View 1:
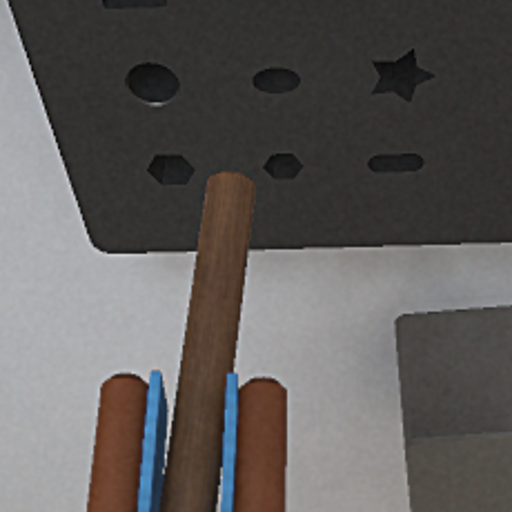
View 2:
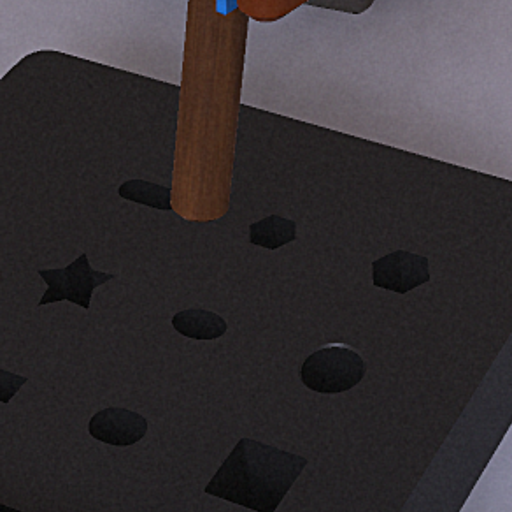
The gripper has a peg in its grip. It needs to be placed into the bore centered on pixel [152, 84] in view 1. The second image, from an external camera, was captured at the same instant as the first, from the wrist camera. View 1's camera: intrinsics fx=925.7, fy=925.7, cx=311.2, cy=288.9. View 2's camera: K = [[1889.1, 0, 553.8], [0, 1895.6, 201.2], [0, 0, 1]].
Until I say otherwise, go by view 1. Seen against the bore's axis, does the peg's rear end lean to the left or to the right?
Left

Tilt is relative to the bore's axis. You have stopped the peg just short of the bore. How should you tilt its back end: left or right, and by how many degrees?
Right, 3°

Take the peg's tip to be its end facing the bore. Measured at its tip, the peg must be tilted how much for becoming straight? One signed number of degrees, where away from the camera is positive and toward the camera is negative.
+15°

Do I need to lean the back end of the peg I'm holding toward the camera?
Yes.

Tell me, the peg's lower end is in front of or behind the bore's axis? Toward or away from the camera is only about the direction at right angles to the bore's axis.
In front

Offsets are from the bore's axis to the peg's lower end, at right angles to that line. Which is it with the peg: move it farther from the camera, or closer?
Move it farther from the camera, 5 mm.

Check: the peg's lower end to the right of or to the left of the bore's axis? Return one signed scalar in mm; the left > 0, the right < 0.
-11

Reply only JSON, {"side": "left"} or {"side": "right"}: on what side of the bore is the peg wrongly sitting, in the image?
{"side": "right"}
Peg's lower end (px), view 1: (232, 179)
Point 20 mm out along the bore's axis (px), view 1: (137, 193)
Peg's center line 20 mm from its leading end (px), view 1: (211, 336)
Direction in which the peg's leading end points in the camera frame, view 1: [0.08, -0.91, 0.40]
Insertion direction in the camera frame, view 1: [-0.01, -0.79, 0.61]
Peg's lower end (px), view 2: (198, 211)
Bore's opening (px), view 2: (332, 367)
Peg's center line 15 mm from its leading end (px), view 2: (211, 82)
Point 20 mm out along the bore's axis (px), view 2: (315, 231)
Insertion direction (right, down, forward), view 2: [0.01, 0.74, 0.67]
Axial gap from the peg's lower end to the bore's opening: 21 mm
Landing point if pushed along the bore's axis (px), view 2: (224, 352)
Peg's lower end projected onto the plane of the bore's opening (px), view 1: (239, 66)

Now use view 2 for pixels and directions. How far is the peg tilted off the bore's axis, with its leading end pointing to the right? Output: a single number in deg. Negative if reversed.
-13

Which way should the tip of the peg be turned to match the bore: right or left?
Right
